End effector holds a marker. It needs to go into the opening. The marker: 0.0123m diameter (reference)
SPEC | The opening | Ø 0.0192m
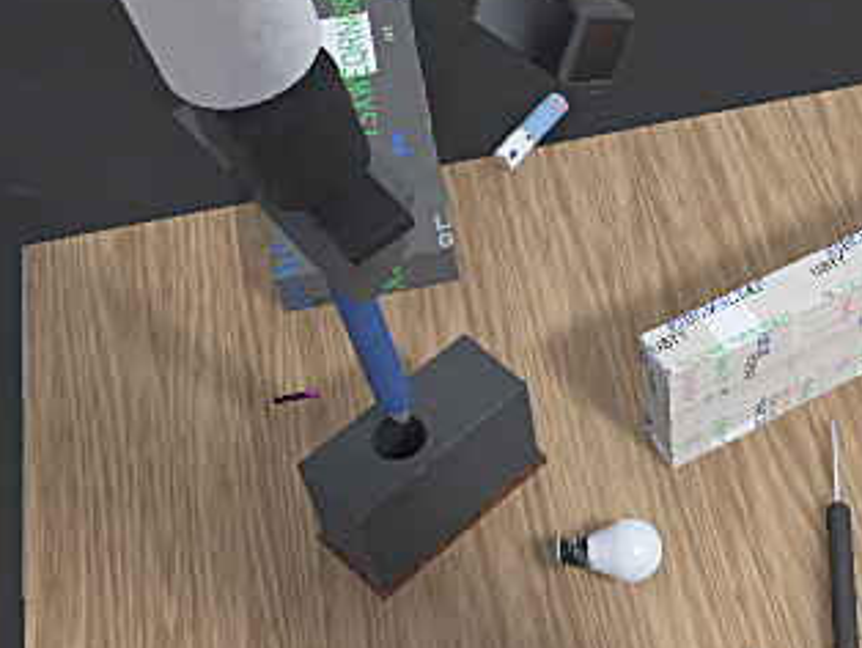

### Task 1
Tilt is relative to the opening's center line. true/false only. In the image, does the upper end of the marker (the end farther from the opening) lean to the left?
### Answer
true

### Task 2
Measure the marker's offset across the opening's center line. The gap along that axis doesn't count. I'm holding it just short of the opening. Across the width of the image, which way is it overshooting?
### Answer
To the right.

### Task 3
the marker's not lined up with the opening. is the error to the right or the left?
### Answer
to the right

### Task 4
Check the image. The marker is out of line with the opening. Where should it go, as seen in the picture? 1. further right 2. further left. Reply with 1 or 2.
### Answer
2

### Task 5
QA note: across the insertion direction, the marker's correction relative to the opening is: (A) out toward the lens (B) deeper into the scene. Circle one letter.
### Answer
A
